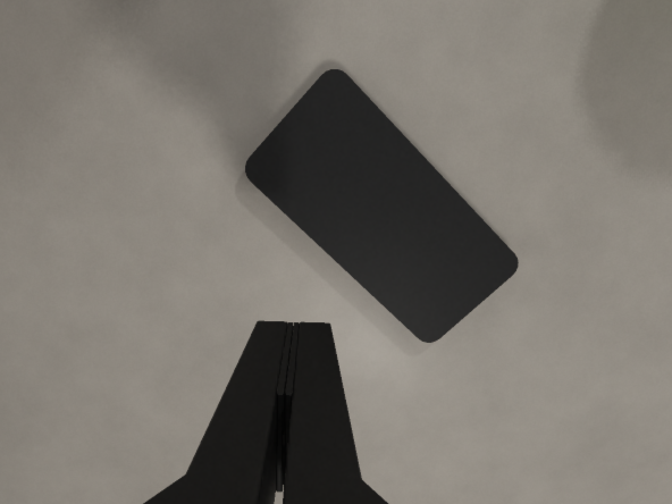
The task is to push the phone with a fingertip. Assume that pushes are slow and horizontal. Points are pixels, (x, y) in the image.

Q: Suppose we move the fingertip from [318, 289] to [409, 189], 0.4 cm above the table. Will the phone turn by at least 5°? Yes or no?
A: No
